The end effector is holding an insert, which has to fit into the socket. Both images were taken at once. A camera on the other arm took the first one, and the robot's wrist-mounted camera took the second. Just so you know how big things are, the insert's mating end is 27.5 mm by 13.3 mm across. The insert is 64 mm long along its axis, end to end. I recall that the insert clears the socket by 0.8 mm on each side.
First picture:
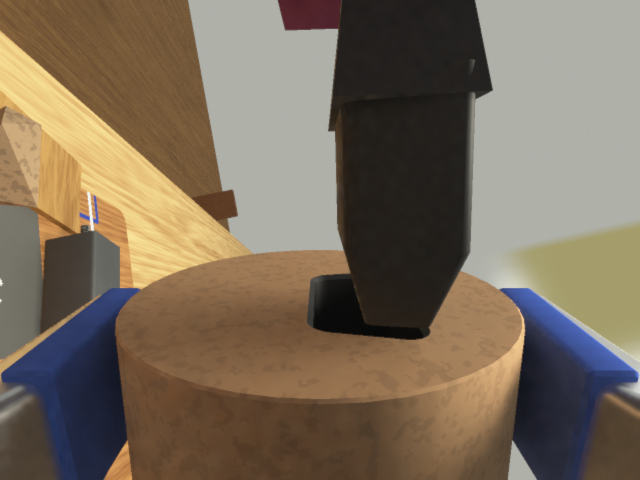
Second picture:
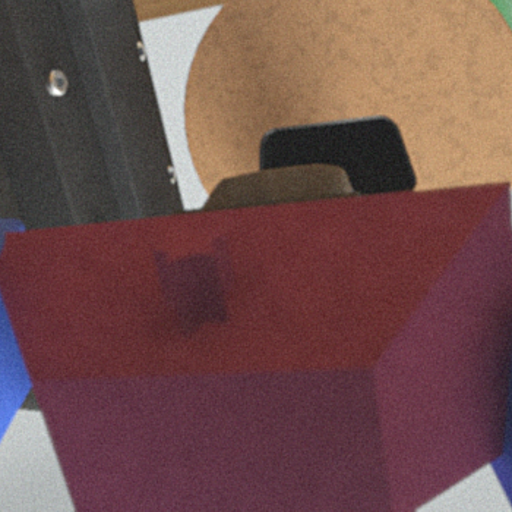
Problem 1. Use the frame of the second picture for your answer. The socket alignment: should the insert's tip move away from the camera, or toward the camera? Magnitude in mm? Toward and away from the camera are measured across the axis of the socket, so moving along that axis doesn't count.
Toward, 6.4 mm
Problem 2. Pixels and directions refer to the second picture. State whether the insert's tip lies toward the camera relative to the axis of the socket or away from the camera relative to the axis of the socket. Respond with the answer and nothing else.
Away
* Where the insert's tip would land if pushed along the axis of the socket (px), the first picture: x=387, y=317
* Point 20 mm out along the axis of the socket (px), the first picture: x=361, y=175
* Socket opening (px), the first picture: x=358, y=297
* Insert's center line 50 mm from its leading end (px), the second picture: x=240, y=349
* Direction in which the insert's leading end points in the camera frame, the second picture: [0.17, -0.31, 0.94]
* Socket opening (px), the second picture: x=331, y=163
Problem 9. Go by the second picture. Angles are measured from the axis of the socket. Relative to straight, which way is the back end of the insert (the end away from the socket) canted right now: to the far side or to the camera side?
Camera side
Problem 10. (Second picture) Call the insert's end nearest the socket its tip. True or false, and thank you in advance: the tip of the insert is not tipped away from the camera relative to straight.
False
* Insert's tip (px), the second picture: x=289, y=186
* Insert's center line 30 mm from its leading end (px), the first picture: x=387, y=85
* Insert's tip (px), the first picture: x=388, y=306
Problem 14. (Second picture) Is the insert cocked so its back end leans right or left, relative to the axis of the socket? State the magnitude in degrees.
Right, 1 deg
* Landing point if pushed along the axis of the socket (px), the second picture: x=291, y=183
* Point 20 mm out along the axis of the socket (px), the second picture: x=322, y=207
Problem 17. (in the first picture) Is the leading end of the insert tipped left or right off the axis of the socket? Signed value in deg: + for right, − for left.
2
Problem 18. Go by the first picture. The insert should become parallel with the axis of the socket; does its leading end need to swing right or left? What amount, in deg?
Left, 2 deg
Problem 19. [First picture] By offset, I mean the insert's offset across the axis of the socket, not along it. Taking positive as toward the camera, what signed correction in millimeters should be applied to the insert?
-7.8 mm
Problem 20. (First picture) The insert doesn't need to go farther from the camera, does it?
Yes, it does.
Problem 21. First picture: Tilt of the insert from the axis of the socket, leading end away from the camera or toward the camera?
Toward
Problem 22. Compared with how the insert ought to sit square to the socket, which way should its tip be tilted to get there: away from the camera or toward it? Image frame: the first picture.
Away from the camera
